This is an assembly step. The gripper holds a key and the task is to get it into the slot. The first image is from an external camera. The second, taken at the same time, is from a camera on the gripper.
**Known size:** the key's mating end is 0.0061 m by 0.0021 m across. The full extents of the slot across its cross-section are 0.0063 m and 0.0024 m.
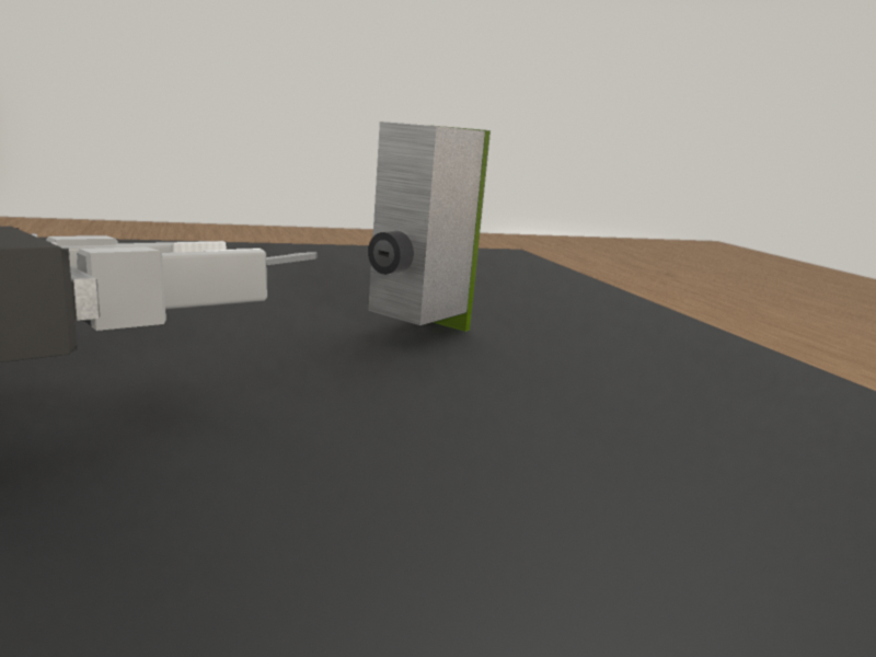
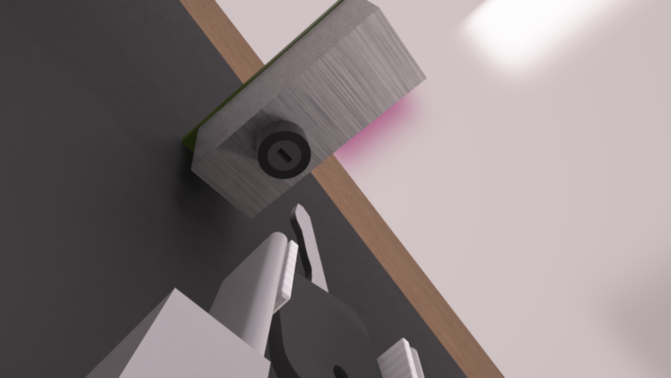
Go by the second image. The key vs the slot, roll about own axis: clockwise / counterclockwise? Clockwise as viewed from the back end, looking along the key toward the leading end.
Counterclockwise
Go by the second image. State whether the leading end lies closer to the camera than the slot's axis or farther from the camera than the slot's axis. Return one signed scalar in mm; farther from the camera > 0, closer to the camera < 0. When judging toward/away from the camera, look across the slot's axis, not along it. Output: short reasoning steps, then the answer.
The second image: leading end at (297, 207), slot at (284, 155)
The first image: leading end at (315, 254), slot at (383, 253)
Let g be the gap along the axis, d the offset away from the second image's camera, and s the offset to the right in the second image
s ≈ 0.8 mm
In the second image it looks 14.8 mm out along the axis: 0.45 g + 0.89 d = 14.8
In the first image it looks 27.5 mm out along the axis: 0.65 g - 0.52 d - 0.55 s = 27.5
Solving: g = 40.1 mm, d = -3.6 mm
So: -3.6
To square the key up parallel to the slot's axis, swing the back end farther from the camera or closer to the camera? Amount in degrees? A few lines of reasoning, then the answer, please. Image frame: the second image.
If it were straight, the key would be seen about 34° from end-on
It's seen about 34° from end-on
Its back end leans 34 - 34 = 0°
So: 0°
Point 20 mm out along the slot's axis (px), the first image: (353, 257)
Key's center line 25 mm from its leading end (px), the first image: (267, 260)
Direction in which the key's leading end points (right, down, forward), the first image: [0.58, -0.18, 0.79]
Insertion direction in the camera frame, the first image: [0.58, -0.18, 0.79]
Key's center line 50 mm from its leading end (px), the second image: (329, 355)
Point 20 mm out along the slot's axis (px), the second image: (290, 183)
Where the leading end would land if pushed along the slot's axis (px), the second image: (284, 146)
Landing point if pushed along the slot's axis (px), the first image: (379, 247)
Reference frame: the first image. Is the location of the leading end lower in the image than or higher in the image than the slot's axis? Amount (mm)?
Higher, 3.1 mm
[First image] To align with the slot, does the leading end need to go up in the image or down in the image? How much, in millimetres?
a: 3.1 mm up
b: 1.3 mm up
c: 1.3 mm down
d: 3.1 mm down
d
